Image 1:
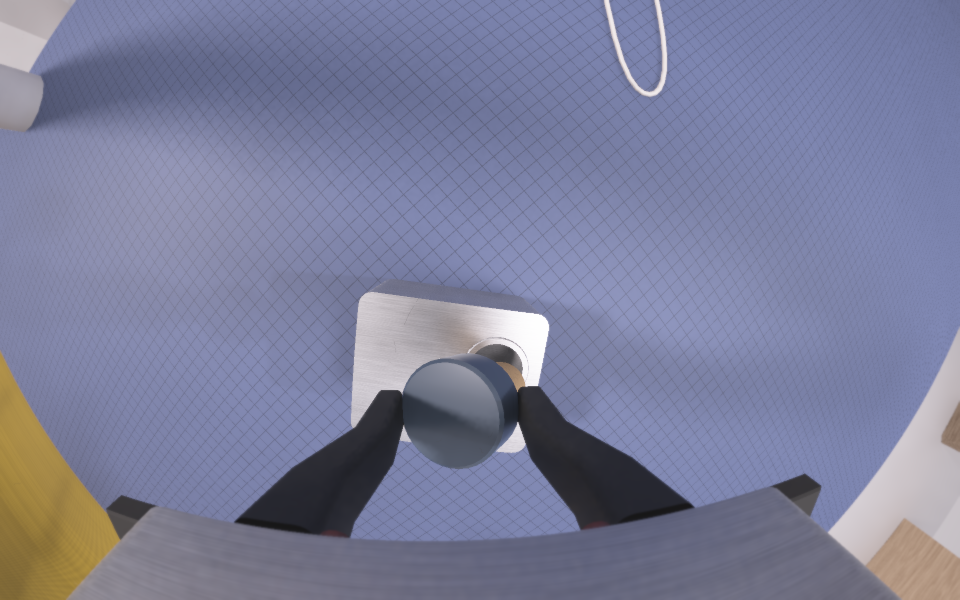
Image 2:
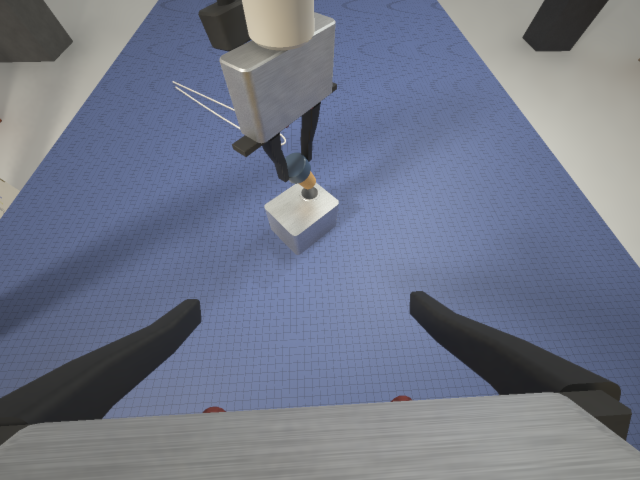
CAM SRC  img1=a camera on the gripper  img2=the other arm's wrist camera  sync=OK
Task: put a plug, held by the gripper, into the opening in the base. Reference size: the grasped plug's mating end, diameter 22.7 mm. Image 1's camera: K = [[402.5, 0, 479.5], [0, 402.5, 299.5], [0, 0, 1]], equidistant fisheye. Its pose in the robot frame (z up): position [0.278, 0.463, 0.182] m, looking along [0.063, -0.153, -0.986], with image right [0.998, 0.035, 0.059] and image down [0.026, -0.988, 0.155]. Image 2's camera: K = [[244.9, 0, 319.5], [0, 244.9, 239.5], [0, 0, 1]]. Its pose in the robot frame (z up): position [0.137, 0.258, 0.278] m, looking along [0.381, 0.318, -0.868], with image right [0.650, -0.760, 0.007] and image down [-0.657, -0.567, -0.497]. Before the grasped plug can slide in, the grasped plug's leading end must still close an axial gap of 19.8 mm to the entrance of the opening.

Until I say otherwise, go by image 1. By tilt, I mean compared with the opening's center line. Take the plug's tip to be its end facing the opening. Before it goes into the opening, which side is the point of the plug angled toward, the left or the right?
It's angled toward the right.
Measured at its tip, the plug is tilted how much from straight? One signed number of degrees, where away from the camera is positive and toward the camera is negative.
+17°
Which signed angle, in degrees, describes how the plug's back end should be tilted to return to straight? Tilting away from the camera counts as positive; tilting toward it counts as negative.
+17°
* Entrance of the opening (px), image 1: (495, 370)
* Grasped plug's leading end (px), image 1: (501, 387)
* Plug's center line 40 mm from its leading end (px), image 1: (454, 412)
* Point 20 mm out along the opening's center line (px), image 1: (501, 387)
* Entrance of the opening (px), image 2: (309, 192)
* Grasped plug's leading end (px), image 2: (309, 182)
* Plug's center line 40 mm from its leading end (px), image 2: (294, 166)
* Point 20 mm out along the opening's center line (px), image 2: (309, 182)
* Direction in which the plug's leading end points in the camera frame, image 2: [0.39, 0.24, 0.89]
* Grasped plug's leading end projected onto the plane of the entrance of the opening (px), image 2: (309, 192)
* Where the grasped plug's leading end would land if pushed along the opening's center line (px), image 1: (495, 370)
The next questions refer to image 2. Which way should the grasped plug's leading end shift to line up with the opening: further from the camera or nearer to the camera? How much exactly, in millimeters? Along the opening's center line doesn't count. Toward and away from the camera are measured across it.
0.0 mm
